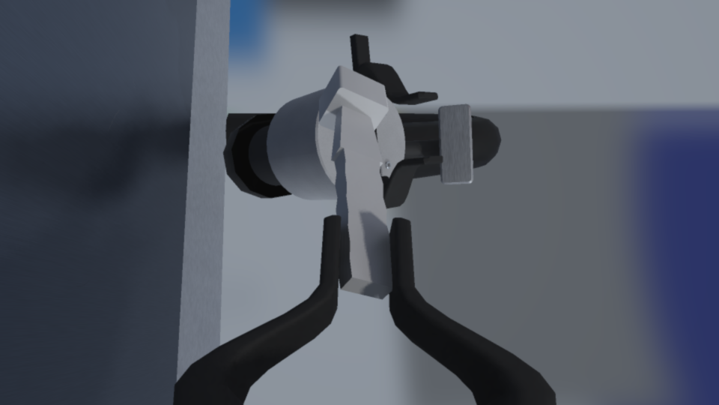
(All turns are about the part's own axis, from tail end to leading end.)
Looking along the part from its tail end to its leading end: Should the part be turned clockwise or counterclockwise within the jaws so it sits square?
counterclockwise
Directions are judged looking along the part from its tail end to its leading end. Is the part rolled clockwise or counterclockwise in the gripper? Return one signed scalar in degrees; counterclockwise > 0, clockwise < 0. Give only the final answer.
-26.0
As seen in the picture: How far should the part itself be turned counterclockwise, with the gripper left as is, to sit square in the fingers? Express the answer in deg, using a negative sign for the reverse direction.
26.0
